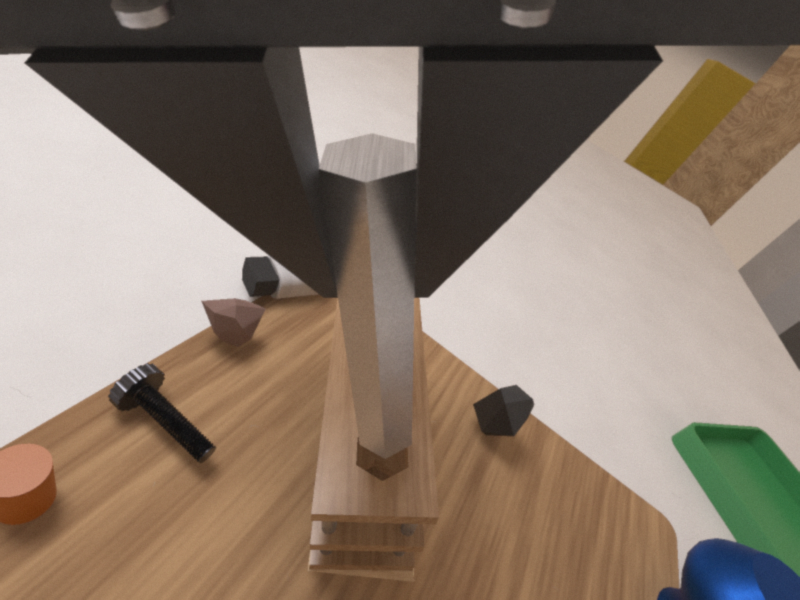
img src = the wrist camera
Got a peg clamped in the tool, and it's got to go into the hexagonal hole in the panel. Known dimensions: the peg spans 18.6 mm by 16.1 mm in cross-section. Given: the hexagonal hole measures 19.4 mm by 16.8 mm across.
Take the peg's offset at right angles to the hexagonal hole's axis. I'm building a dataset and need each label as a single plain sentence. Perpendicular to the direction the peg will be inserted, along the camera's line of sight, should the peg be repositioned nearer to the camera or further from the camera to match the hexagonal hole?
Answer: It should be repositioned nearer to the camera.
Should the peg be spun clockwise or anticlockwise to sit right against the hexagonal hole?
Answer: anticlockwise
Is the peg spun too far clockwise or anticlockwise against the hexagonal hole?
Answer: clockwise
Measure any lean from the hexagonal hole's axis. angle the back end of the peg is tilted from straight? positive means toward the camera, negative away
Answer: +4°
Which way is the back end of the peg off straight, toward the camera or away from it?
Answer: Toward the camera, by 4°.
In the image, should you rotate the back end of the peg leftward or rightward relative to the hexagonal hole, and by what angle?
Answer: Rightward, 9°
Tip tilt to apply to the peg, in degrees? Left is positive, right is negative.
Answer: +9°
